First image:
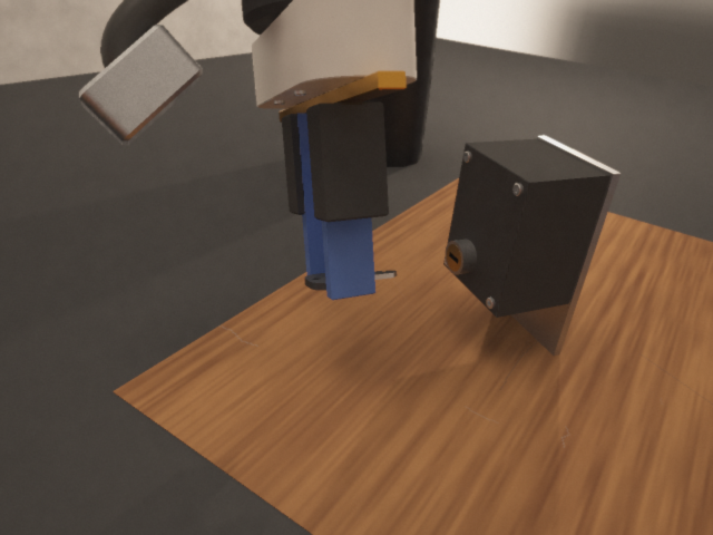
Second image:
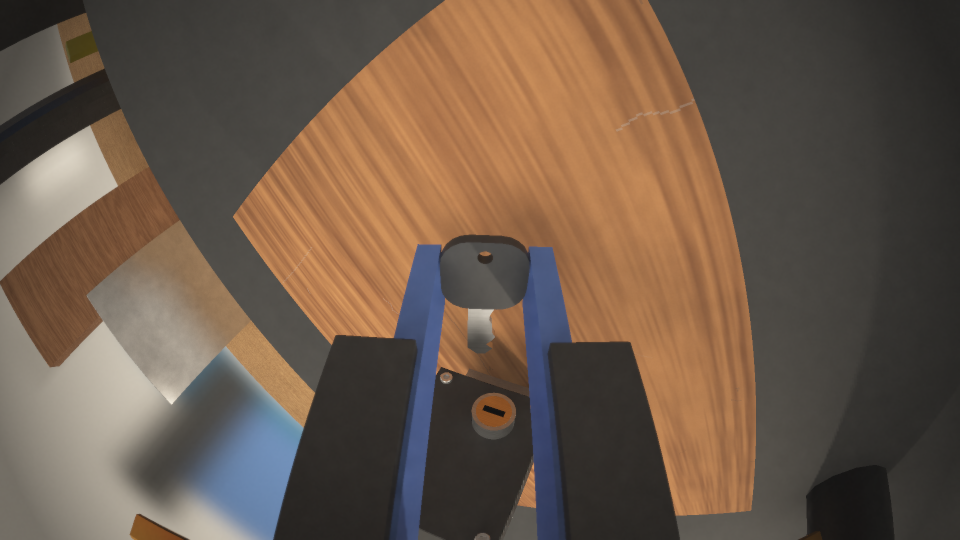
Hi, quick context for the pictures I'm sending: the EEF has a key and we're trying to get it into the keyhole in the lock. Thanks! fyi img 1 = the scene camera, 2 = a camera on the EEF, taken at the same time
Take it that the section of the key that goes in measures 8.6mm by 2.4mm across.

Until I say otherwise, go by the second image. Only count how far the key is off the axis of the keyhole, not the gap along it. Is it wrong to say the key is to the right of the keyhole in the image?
Yes
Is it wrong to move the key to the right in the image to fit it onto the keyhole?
No
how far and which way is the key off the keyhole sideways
6 mm left
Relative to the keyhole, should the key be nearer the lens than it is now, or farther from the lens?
Nearer
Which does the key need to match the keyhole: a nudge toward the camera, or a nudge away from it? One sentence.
It needs a nudge toward the camera.
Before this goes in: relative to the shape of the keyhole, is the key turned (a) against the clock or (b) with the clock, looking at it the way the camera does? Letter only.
a
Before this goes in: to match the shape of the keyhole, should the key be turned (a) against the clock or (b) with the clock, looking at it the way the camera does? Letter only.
b
